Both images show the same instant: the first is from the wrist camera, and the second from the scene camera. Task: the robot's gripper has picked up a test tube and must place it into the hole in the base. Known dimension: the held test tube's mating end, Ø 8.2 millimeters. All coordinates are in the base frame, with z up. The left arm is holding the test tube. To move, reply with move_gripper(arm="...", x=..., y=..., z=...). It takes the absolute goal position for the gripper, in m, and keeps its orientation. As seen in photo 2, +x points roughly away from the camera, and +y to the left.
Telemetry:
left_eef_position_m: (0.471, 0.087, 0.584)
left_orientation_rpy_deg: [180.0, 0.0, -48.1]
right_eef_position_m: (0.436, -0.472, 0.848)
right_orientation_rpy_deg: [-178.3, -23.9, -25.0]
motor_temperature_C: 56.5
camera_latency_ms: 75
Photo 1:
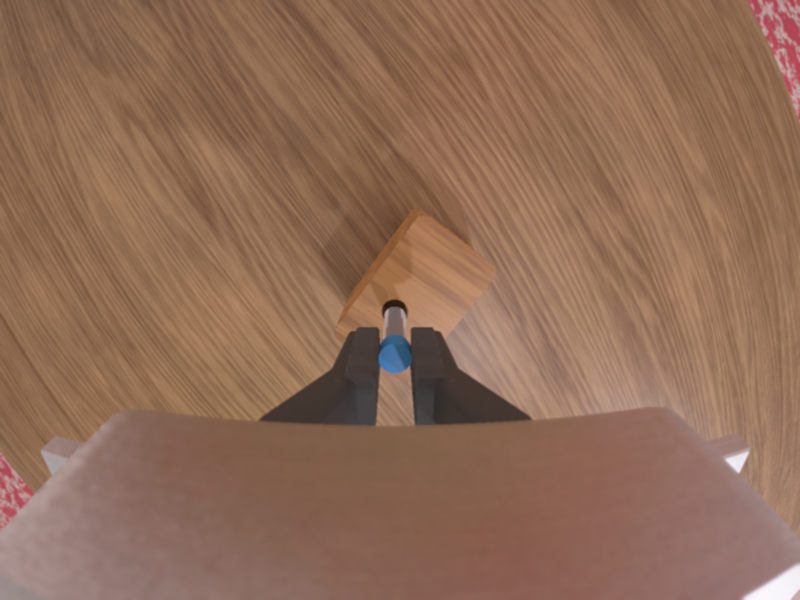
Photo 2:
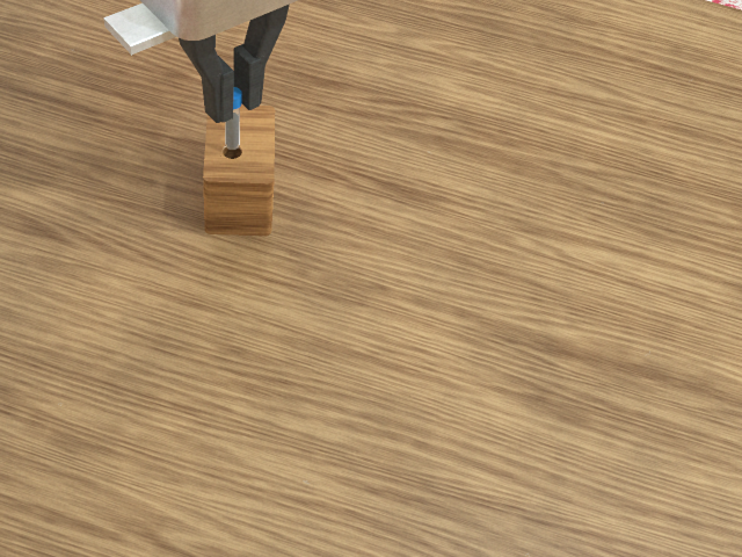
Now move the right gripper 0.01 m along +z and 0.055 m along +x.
move_gripper(arm="right", x=0.491, y=-0.472, z=0.858)
